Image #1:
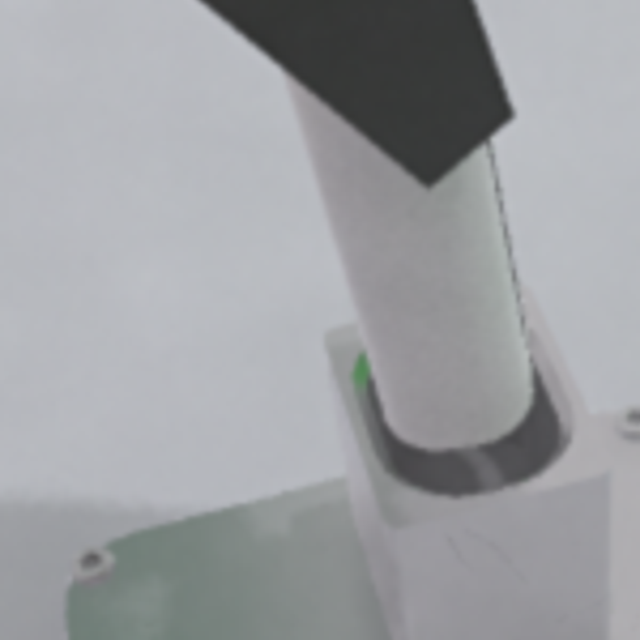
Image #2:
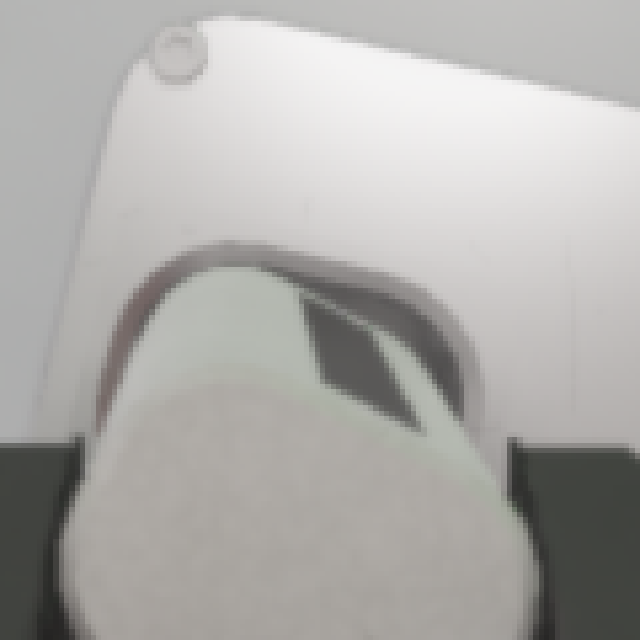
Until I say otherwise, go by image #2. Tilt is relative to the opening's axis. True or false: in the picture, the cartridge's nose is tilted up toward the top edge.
True
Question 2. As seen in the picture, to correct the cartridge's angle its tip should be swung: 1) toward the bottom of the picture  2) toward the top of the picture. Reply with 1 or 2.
1
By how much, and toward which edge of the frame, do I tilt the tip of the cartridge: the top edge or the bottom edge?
6° toward the bottom edge
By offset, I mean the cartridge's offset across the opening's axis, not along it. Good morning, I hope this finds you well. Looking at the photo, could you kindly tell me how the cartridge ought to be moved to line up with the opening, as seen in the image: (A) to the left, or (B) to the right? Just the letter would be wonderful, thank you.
B
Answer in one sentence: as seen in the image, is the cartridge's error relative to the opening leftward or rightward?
Its error is leftward.
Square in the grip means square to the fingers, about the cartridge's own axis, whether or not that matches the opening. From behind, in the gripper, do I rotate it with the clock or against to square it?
against
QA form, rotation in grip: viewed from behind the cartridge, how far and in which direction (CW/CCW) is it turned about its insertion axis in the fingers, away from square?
27° CW
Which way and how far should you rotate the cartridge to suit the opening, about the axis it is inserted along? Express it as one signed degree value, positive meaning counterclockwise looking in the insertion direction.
+14°
